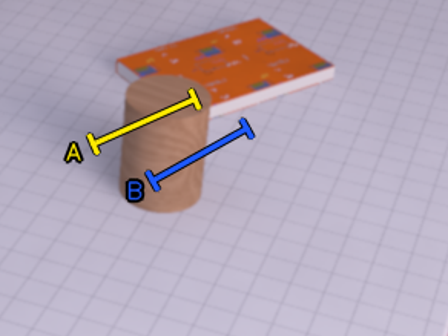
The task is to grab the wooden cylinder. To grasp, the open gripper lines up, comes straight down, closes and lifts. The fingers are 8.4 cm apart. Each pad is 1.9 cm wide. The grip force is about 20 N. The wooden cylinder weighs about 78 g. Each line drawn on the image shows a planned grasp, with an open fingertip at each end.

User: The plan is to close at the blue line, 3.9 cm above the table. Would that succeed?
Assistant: No
